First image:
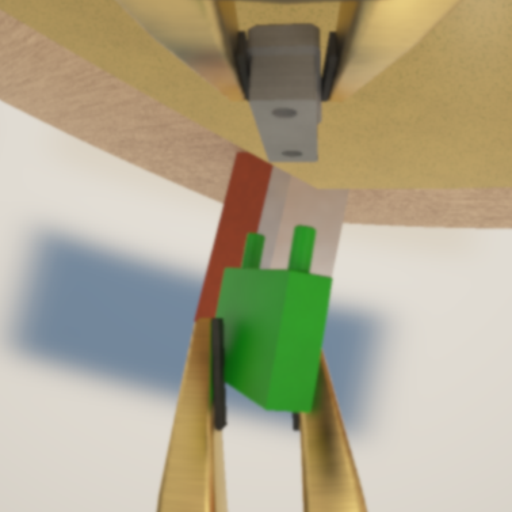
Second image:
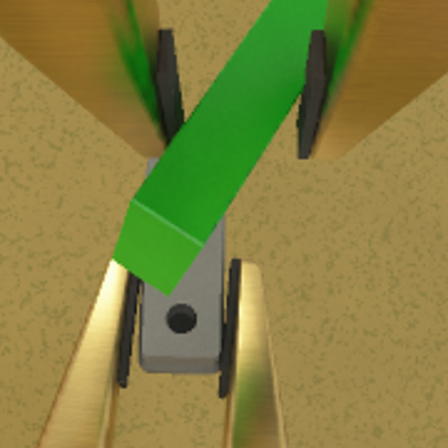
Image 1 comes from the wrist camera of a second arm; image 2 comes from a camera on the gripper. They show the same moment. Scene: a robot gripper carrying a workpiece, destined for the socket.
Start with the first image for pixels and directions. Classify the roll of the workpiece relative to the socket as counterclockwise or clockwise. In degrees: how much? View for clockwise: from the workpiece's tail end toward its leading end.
30 degrees clockwise
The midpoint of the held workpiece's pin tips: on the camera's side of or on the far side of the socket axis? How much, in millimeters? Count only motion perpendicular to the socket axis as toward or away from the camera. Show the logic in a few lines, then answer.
The first image: leading end at (278, 231), socket at (288, 136)
The second image: leading end at (199, 192), socket at (183, 244)
Let g be the gap along the axis, d the offset away from the first image's camera, and s the offset to the right in the first image
s ≈ -2.4 mm
In the first image it looks 28.3 mm out along the axis: 0.93 g + 0.36 d = 28.3
In the second image it looks 10.8 mm out along the axis: 0.25 g + 0.96 d + 0.08 s = 10.8
Solving: g = 28.9 mm, d = 3.9 mm
So: 3.9 mm to the far side
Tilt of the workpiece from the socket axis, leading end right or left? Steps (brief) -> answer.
Leading end at (278, 231)
30 mm back along its center line: (261, 330)
If it were straight, that would be at (276, 331)
The difference has a component of 15.3 px left
At about 3.49 px/mm, that's 15.3 / 3.49 = 4.4 mm
Its tail end leans asin(4.4 / 30) = 8° that way, so its leading end points right
So: Right
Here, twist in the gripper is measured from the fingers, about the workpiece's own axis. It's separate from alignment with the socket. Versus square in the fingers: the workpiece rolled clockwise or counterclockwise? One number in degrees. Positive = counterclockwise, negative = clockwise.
-30
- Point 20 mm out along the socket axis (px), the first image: (287, 199)
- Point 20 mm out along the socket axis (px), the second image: (184, 220)
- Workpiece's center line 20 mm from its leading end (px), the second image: (218, 157)
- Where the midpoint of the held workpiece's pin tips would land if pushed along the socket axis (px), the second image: (196, 230)
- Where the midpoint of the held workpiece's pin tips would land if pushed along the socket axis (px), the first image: (280, 140)
